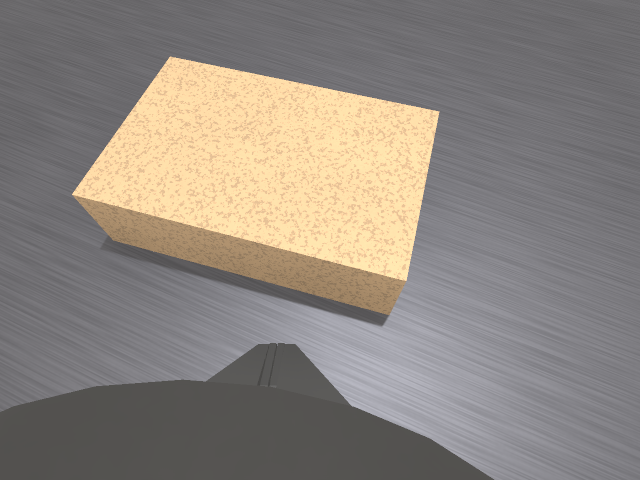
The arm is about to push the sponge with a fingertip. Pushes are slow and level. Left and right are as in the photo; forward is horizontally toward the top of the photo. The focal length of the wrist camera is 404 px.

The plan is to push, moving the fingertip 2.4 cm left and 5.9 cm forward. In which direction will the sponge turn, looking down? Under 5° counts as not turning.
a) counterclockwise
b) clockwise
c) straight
b

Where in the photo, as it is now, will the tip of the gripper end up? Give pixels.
(214, 180)

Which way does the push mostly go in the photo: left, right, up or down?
up

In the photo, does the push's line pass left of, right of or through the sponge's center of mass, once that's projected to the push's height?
Left of it

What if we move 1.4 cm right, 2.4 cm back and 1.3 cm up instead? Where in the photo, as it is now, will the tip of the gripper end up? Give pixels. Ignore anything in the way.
(334, 468)

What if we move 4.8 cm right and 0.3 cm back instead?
(463, 374)

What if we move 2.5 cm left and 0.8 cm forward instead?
(187, 331)
